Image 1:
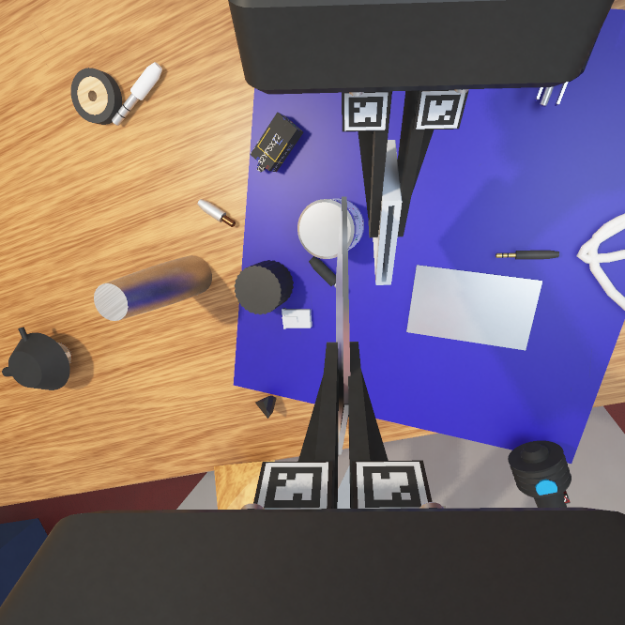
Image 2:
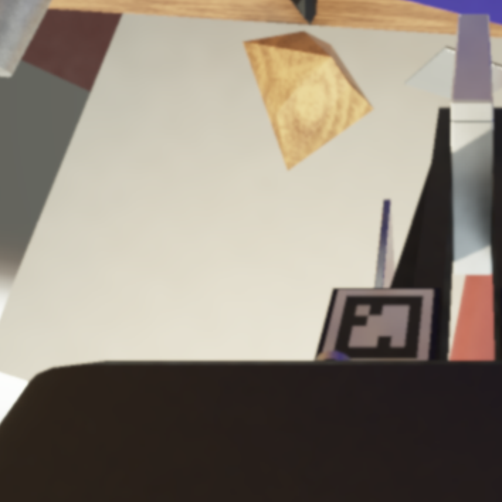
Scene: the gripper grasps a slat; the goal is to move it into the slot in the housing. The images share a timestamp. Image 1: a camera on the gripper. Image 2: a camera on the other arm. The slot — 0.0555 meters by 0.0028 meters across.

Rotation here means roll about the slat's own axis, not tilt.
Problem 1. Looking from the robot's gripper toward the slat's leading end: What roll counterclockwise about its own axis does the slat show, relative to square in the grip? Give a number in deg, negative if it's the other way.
-4

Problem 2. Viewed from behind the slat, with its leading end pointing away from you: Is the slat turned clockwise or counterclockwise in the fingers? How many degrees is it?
clockwise, 4°
